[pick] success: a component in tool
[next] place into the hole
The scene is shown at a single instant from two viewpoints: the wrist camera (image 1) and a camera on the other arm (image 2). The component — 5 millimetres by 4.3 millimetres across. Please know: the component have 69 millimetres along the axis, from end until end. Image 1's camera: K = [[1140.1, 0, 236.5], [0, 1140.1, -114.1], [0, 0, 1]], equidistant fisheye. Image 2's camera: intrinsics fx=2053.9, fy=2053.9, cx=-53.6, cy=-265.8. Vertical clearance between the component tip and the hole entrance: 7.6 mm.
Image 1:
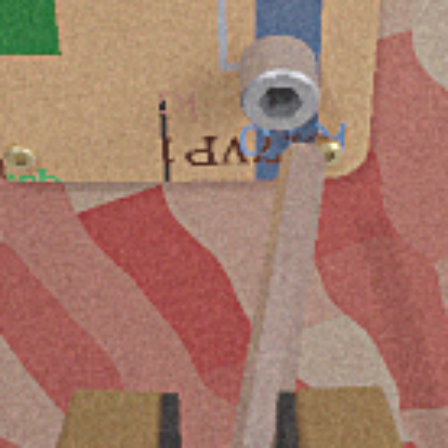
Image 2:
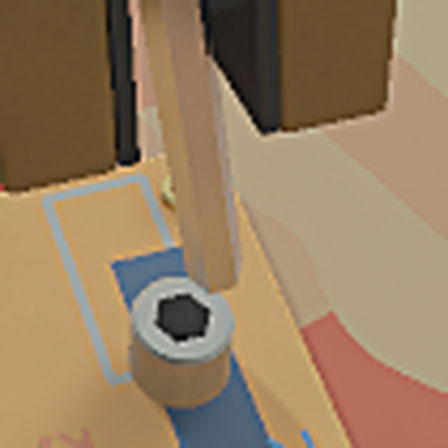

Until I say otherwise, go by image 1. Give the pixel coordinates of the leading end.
(304, 154)

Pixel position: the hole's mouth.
(280, 103)

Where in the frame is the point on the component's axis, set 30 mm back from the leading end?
(266, 395)

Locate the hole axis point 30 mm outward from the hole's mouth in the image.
(295, 304)

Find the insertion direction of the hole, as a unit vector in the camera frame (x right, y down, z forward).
[-0.02, -0.49, 0.87]

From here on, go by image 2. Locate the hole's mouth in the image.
(182, 317)

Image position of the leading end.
(215, 270)

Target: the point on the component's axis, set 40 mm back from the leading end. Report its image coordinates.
(178, 31)

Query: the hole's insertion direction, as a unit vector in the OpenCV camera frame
[0.03, 0.77, 0.64]

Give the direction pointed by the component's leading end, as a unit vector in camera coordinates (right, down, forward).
[0.17, 0.63, 0.76]

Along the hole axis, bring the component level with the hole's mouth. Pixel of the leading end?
(211, 321)

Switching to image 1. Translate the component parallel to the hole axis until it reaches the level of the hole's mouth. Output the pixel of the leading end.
(300, 109)

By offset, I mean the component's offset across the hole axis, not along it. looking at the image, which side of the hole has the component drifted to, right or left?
right

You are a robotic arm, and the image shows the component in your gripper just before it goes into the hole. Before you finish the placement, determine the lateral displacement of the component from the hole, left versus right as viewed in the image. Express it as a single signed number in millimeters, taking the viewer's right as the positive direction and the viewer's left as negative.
+2 mm

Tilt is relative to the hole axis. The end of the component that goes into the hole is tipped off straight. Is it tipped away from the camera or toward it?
toward

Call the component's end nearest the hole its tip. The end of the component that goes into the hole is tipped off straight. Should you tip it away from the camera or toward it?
away

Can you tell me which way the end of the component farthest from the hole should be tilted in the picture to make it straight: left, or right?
Right

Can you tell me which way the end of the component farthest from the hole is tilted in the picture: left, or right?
Left

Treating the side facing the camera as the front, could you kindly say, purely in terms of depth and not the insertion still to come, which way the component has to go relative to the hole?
Toward the front

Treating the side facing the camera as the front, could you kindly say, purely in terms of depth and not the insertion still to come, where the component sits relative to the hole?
Behind it

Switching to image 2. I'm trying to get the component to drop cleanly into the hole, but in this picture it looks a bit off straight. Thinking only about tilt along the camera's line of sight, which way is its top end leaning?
Toward the camera

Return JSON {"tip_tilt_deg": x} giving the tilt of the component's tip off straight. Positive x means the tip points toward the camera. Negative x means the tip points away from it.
{"tip_tilt_deg": -12}
